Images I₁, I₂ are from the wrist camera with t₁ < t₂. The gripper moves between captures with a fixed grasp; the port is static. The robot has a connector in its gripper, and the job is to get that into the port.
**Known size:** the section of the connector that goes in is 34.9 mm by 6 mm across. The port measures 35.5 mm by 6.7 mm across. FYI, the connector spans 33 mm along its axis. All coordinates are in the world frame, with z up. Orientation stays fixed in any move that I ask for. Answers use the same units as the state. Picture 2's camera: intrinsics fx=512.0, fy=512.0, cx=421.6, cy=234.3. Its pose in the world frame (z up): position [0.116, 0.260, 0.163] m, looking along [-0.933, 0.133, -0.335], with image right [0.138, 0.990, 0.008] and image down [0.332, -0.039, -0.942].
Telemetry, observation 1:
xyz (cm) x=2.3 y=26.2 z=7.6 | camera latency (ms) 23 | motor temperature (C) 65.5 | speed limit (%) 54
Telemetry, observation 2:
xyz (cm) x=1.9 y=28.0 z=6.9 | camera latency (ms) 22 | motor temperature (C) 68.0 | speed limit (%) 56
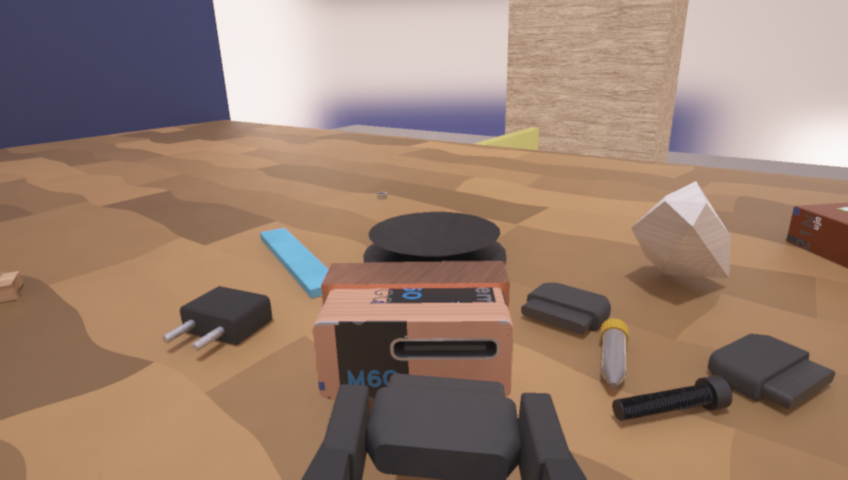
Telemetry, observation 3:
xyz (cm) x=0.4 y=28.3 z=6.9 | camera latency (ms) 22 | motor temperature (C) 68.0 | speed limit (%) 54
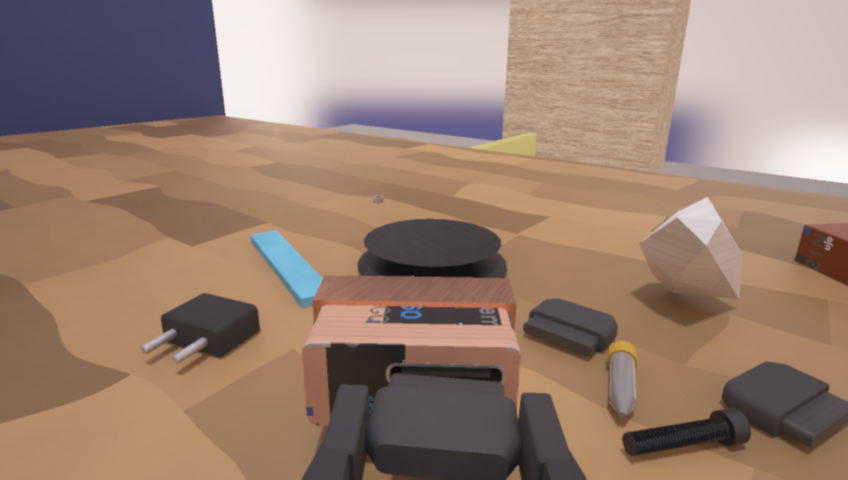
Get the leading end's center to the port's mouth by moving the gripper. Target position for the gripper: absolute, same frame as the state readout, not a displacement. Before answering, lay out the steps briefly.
Now at x=0.4 y=28.3 z=6.9
Move by x=-0.5 y=0.1 z=0.0
x: 0.4 - 0.5 = -0.1
y: 28.3 + 0.1 = 28.4
z: 6.9 + 0.0 = 6.9
So: x=-0.1 y=28.4 z=6.9

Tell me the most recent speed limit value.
54%
